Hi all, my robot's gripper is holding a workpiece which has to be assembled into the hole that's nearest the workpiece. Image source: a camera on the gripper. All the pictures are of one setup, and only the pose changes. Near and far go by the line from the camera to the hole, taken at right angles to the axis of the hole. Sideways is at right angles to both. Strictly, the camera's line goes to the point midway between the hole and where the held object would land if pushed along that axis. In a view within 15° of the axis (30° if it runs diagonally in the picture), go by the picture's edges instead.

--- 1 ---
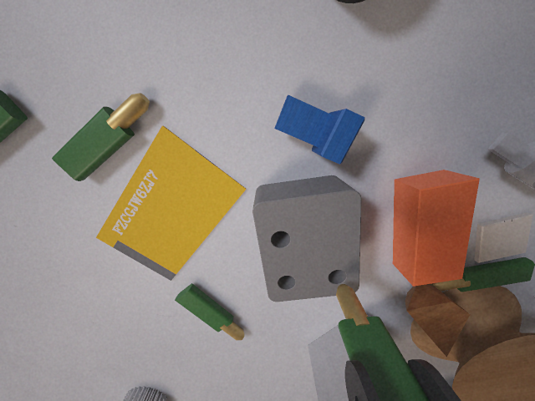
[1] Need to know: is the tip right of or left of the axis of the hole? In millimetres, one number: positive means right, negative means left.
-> 0

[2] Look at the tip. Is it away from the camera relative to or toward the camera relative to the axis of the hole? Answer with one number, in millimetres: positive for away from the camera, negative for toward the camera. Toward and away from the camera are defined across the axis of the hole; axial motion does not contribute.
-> 0

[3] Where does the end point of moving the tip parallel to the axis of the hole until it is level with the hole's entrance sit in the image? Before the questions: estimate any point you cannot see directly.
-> (337, 277)

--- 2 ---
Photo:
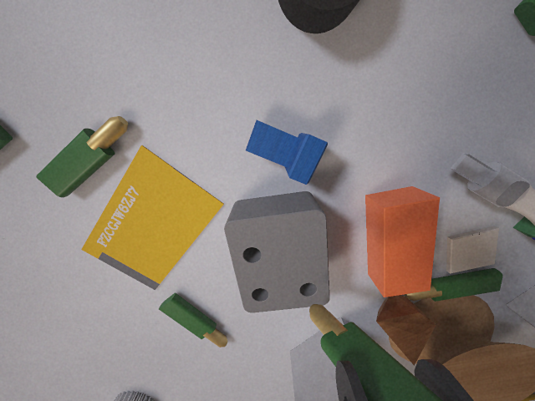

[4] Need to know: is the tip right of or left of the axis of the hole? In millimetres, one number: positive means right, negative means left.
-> 0

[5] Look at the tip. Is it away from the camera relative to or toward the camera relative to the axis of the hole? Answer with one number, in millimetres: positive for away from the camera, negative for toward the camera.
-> 0

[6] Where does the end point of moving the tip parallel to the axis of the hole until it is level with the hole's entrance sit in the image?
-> (308, 289)
